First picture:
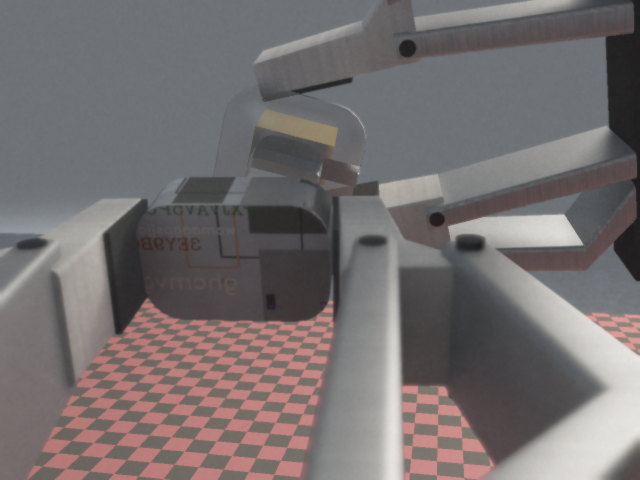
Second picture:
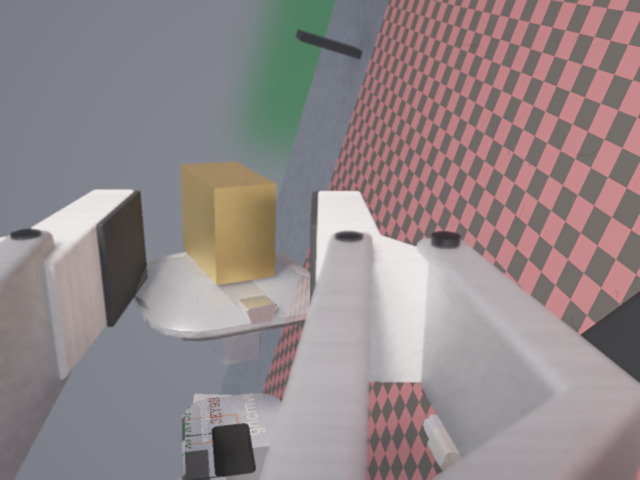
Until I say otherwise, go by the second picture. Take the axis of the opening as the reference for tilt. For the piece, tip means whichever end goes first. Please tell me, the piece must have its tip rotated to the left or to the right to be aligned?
To the right.
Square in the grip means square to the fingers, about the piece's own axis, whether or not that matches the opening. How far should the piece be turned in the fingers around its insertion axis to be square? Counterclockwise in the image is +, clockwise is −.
-27°
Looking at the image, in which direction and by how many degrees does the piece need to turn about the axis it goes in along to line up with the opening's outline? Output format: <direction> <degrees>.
clockwise 15
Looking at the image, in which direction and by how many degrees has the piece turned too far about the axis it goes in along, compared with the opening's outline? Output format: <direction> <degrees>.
counterclockwise 15
